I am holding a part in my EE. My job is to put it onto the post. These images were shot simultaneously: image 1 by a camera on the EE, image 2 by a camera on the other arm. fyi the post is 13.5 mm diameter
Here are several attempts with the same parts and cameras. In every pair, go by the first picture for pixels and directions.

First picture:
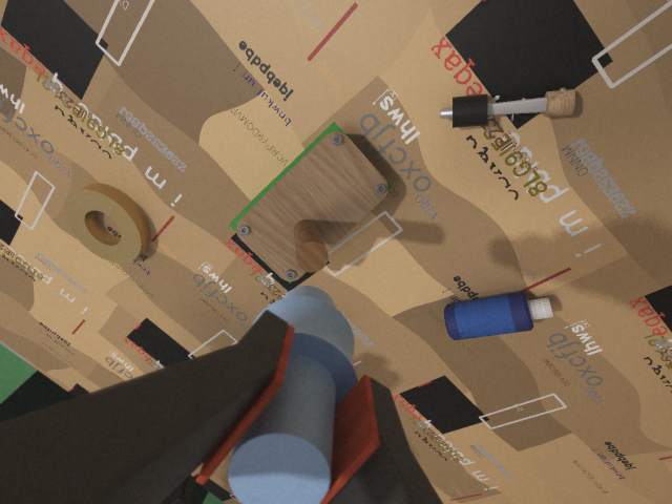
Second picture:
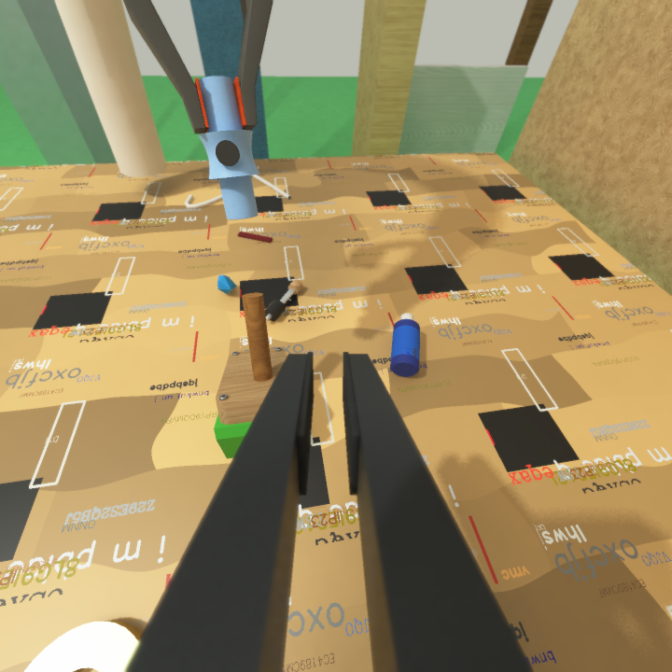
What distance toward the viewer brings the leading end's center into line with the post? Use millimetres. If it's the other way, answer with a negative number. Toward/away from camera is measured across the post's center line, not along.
4.7
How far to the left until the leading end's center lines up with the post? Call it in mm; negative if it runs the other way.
-5.5
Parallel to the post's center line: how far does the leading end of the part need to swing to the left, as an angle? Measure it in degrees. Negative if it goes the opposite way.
7
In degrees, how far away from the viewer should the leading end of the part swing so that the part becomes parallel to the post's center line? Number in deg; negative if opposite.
0
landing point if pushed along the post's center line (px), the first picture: (301, 270)

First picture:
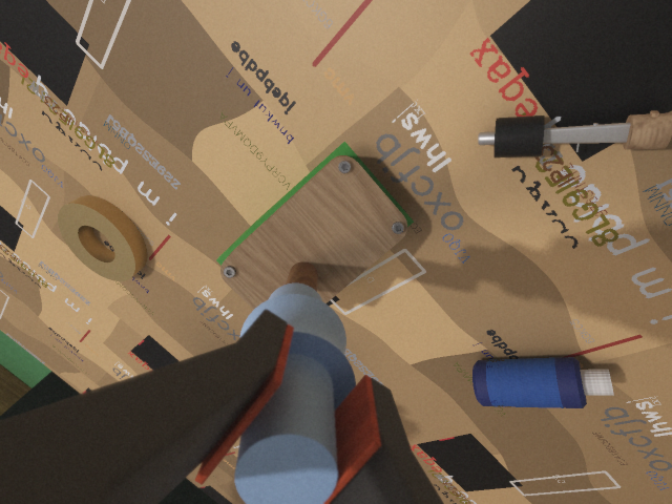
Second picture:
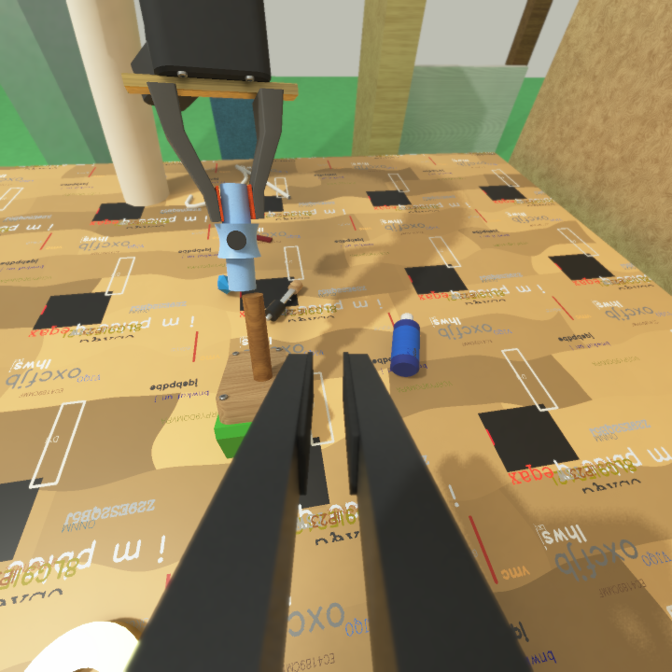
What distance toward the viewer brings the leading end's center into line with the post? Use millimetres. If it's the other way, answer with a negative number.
-10.1
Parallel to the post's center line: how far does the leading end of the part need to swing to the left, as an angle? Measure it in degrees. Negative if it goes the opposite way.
-3
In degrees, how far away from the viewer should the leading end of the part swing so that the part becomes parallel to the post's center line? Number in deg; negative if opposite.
0
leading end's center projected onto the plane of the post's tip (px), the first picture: (296, 306)

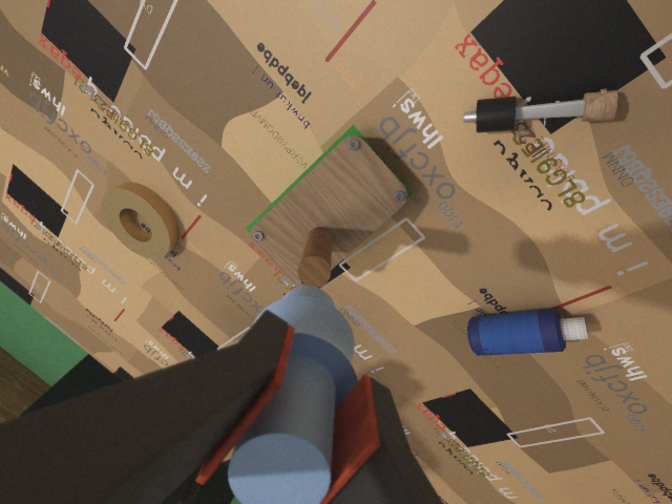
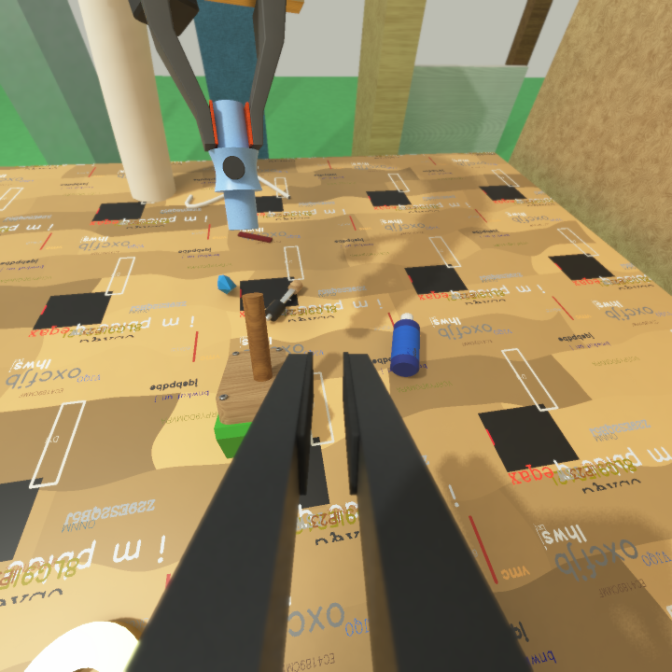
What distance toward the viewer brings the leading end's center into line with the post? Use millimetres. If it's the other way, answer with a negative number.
0.0
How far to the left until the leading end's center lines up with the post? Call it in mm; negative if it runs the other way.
0.0
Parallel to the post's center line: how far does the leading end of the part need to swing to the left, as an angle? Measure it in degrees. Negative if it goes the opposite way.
0
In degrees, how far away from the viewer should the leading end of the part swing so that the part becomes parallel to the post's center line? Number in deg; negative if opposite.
0
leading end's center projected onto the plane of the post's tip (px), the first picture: (314, 272)
